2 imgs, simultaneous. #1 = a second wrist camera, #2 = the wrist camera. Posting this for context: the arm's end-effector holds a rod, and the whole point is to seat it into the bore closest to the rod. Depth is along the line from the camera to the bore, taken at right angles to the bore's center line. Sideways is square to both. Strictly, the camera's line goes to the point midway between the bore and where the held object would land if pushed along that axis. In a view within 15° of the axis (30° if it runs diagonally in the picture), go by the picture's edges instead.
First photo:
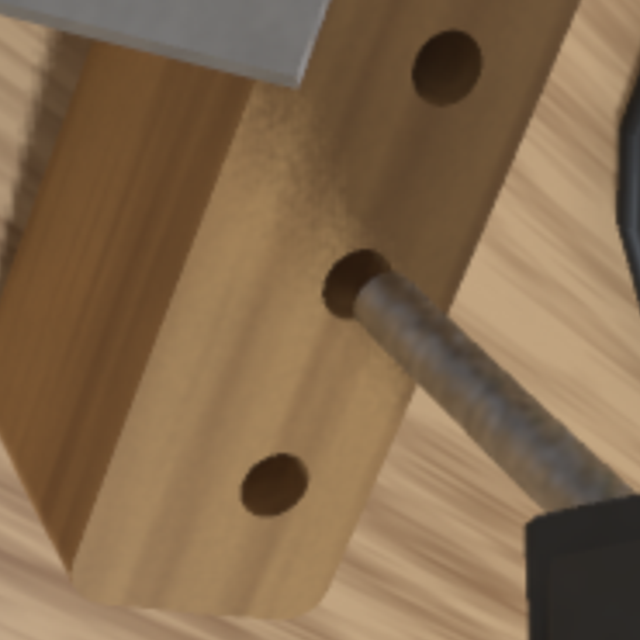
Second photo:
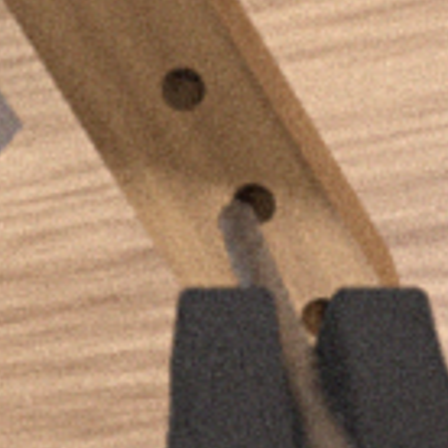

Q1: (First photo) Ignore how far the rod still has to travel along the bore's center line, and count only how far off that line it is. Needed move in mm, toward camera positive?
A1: -2.0 mm
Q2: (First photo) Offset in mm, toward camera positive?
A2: 2.0 mm
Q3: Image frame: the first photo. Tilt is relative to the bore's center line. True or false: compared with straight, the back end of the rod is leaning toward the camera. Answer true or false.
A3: false
